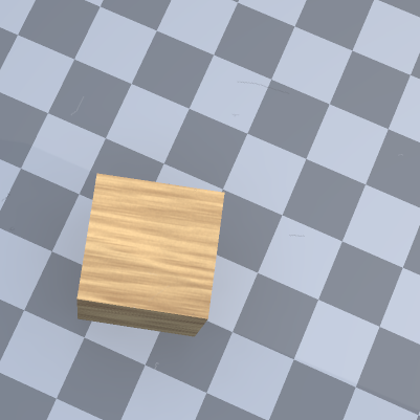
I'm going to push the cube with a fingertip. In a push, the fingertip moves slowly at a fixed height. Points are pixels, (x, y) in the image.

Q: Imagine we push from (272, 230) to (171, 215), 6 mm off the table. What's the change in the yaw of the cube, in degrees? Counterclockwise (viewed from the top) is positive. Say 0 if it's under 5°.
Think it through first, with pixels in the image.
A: In the image, it goes mostly left.
The center of mass is at (147, 258). Projected to the push's height, it's at (145, 267).
The push's line passes above the center of mass.
Pushing left, above the center of mass, turns it counterclockwise.
Answer: 32
